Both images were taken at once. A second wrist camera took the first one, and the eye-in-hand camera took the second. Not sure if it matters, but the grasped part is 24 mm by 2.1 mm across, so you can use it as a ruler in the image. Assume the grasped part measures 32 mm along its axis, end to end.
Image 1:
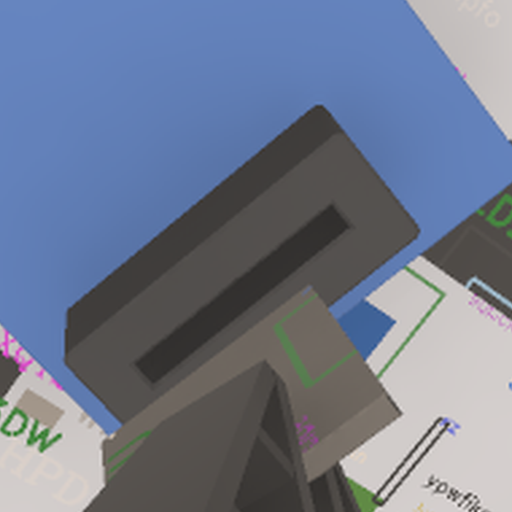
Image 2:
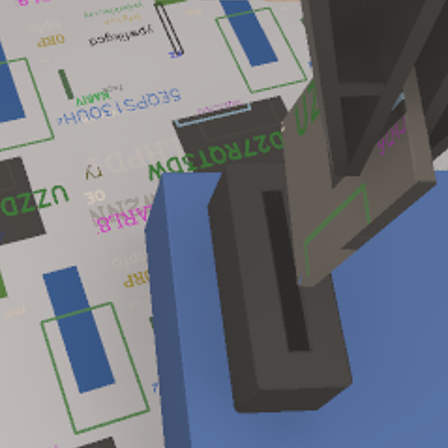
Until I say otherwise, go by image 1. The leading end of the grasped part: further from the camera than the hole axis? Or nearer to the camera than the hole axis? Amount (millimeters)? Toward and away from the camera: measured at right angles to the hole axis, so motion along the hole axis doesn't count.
2.8 mm further
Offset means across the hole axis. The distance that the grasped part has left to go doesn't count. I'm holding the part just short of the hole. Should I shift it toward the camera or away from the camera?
I should shift it toward the camera.
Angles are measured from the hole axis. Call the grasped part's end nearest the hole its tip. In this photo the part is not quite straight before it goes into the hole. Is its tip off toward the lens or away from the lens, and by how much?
Away from the lens, 4.2°
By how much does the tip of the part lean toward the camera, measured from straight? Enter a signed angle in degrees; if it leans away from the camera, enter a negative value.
-4.2°
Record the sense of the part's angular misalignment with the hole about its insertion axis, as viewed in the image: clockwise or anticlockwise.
clockwise
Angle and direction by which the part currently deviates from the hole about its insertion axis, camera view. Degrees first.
2.8° clockwise
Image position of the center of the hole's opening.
(241, 297)
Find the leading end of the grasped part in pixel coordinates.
(211, 371)
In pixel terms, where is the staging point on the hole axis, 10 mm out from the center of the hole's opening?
(252, 333)
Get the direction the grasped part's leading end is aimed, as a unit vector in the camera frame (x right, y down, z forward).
[-0.12, -0.32, 0.94]
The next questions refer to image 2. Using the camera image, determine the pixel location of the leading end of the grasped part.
(295, 202)
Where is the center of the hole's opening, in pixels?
(286, 265)
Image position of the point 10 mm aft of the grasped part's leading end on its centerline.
(324, 170)
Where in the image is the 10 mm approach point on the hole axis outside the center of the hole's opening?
(307, 236)
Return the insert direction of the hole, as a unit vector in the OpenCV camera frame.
[-0.09, 0.46, 0.88]
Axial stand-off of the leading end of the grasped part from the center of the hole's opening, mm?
9.6 mm
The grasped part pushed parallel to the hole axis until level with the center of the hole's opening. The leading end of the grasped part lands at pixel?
(276, 232)
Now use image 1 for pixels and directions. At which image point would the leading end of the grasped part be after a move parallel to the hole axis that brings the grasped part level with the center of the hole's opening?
(203, 335)
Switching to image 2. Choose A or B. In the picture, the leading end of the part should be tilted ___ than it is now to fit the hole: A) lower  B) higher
A
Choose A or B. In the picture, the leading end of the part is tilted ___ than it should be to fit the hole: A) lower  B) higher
B
